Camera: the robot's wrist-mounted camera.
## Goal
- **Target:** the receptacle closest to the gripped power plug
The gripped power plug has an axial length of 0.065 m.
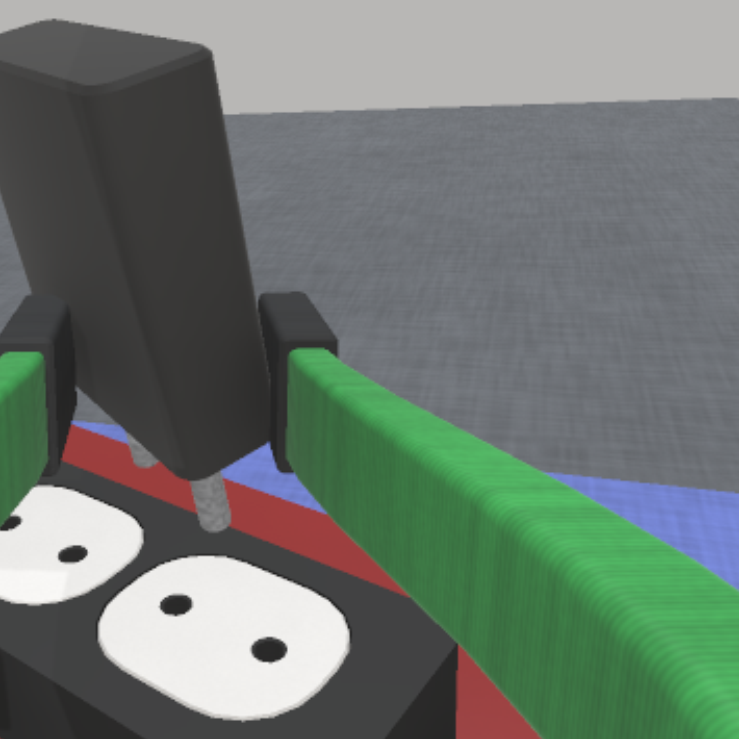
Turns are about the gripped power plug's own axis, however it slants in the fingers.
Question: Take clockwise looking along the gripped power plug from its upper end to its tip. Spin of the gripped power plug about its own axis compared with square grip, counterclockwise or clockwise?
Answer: Counterclockwise
